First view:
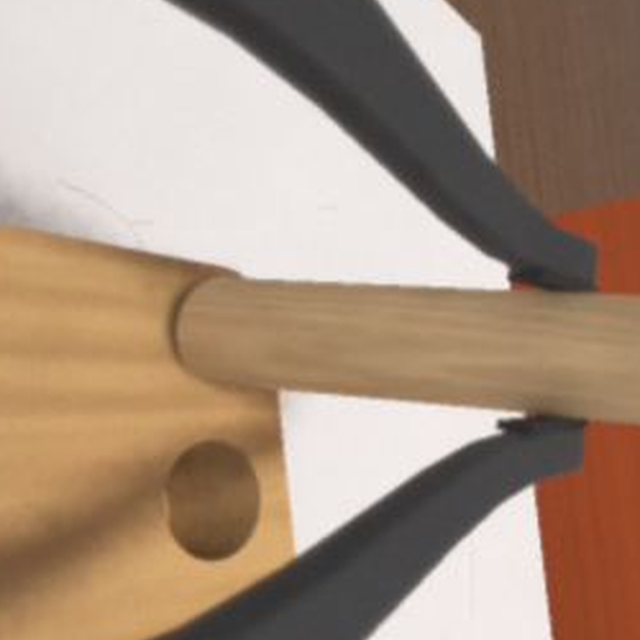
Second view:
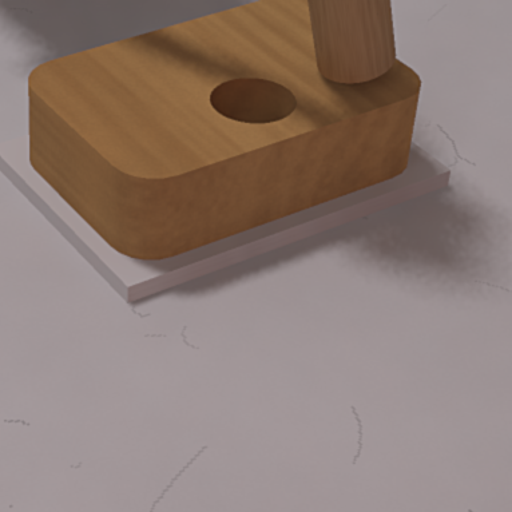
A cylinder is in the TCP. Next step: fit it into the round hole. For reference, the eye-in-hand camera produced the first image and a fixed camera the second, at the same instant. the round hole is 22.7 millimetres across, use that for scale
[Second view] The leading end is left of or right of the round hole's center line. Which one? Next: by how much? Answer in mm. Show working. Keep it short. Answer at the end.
Leading end at (356, 59), round hole at (252, 100)
Gap along the axis ≈ 4.0 mm
Pushed straight in, it lands at (354, 72)
Its miss has a component of 97.6 px right
Scale that way ≈ 3.81 px/mm
Offset = 97.6 / 3.81 = 25.6 mm
Answer: 25.6 mm right
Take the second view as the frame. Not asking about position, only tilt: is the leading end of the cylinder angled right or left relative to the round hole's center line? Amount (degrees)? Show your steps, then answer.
Leading end at (356, 59)
10 mm back along its center line: (352, 28)
If it were straight, that would be at (360, 25)
The difference has a component of 8.2 px left
At about 3.86 px/mm, that's 8.2 / 3.86 = 2.1 mm
Its tail end leans asin(2.1 / 10) = 12° that way, so its leading end points right
Answer: 12° right
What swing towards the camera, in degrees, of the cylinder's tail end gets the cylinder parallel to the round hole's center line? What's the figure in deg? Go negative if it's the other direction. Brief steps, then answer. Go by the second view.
Leading end at (356, 59)
10 mm back along its center line: (352, 28)
If it were straight, that would be at (360, 25)
The difference has a component of 2.2 px closer to the camera
At about 1.84 px/mm, that's 2.2 / 1.84 = 1.2 mm
Its tail end leans asin(1.2 / 10) = 7° that way, so its leading end points farther from the camera
Answer: -7
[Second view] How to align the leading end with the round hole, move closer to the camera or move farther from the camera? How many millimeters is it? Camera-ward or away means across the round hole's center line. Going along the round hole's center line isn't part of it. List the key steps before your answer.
The second view: leading end at (356, 59), round hole at (252, 100)
The first view: leading end at (224, 330), round hole at (215, 499)
Let g be the gap along the axis, d the offset away from the second view's camera, and s the offset to the right in the second view
s ≈ 25.6 mm
In the second view it looks 12.9 mm out along the axis: 0.86 g + 0.52 d - 0.02 s = 12.9
In the first view it looks 4.1 mm out along the axis: 0.72 g - 0.53 d + 0.45 s = 4.1
Solving: g = 3.9 mm, d = 19.3 mm
Answer: 19.3 mm closer
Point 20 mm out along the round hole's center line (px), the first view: (306, 485)
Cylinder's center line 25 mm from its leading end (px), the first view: (331, 338)
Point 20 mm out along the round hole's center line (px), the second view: (259, 31)
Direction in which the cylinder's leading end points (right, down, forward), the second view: [0.22, 0.70, 0.68]
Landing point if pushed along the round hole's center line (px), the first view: (207, 334)
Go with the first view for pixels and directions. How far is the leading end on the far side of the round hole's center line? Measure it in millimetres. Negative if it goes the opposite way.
5.7
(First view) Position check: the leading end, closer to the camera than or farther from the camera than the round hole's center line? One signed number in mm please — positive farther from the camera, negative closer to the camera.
5.7
